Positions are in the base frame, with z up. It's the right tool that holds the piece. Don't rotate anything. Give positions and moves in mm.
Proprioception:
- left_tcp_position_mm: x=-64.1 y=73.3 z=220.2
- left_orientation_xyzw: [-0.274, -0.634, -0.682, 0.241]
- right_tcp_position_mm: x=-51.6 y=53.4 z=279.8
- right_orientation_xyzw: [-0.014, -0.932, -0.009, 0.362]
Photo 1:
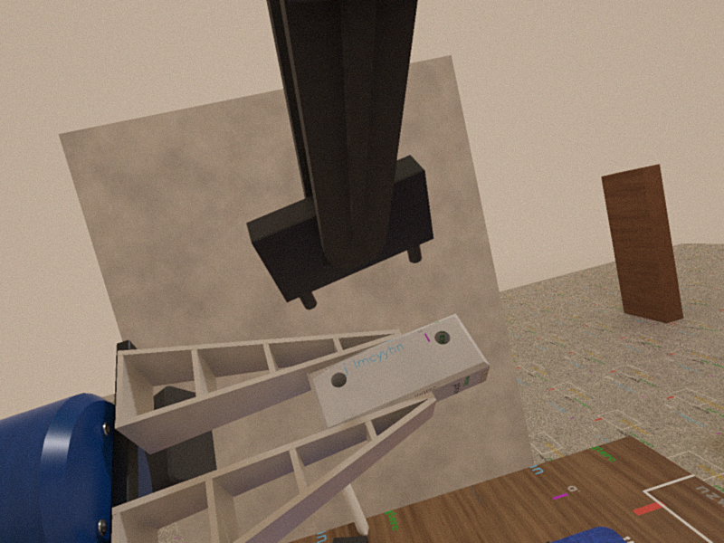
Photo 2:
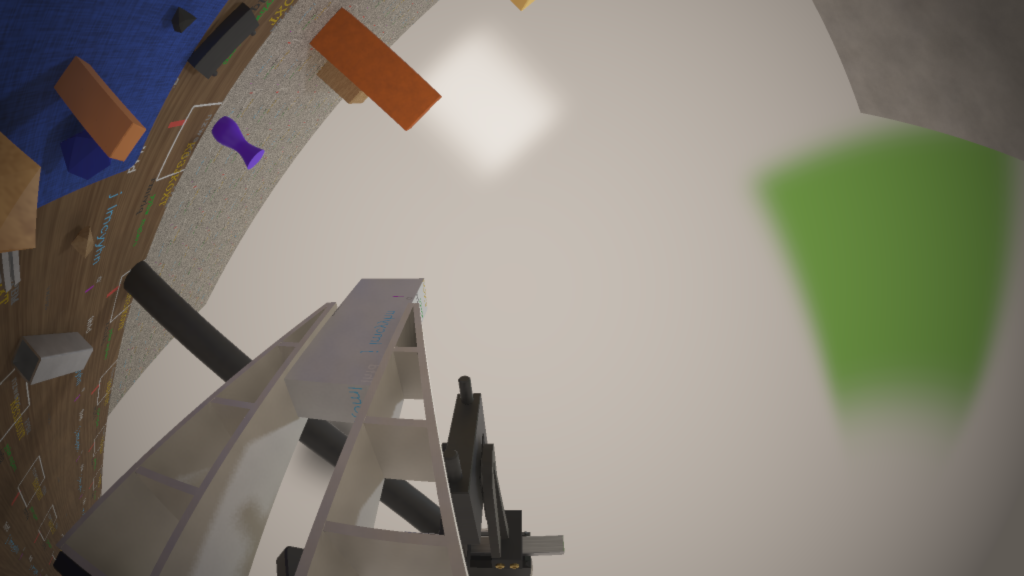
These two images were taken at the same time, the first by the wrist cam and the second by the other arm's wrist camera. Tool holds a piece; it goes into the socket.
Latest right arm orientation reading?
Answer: [-0.014, -0.932, -0.009, 0.362]
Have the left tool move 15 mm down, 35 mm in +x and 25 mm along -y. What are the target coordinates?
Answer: x=-29.1 y=48.3 z=205.2
